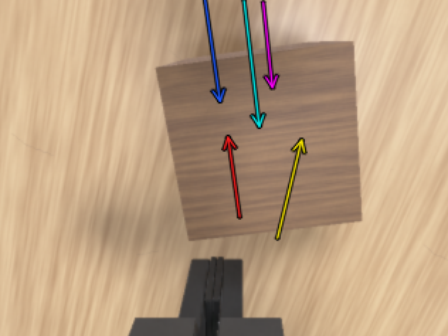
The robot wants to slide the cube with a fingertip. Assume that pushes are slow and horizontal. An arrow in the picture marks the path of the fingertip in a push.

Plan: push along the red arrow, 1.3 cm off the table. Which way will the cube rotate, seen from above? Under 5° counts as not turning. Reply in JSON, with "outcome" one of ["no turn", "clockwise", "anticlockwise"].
{"outcome": "clockwise"}
